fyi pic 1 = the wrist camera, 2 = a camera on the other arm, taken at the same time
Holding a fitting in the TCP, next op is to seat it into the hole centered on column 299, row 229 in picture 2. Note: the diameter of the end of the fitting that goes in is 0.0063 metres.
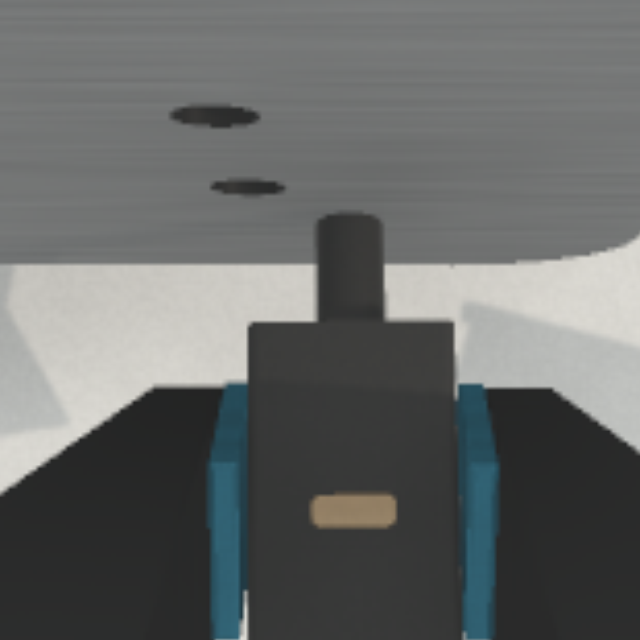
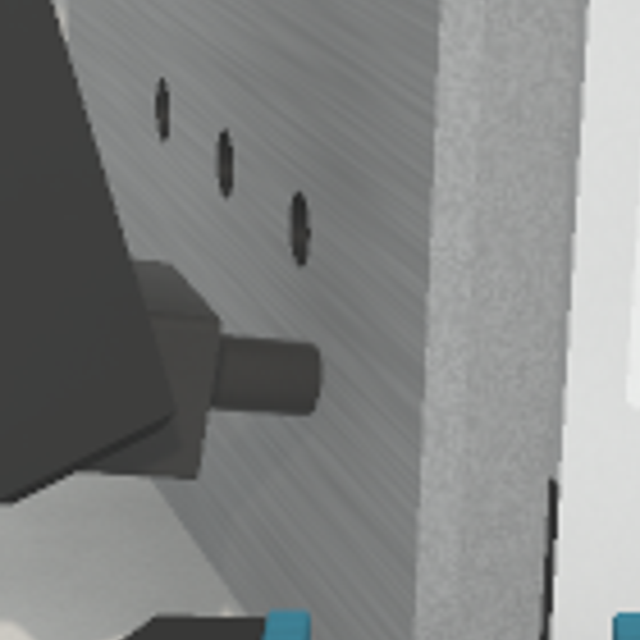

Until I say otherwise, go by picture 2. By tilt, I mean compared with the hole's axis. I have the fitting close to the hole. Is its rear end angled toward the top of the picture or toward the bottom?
Top
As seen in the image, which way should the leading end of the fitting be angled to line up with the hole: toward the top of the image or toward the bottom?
top
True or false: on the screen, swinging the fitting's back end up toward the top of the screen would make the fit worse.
True
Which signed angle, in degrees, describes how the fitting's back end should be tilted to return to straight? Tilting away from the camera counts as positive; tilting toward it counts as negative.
+3.5°
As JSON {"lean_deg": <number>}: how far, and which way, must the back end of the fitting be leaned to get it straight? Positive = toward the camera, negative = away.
{"lean_deg": -3.5}
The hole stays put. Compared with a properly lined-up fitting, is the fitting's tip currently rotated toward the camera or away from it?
The tip is rotated 3.5° away from the camera.
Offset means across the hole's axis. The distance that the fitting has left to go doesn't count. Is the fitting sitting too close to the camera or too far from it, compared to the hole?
Too close
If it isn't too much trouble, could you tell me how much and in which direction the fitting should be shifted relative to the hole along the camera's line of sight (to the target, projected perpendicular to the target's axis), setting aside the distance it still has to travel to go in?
5.2 mm away from the camera
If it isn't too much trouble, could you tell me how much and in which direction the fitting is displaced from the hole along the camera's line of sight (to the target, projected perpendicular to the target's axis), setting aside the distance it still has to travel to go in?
5.2 mm toward the camera
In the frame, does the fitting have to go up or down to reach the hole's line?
It has to go up in the frame.
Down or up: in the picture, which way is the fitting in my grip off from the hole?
down
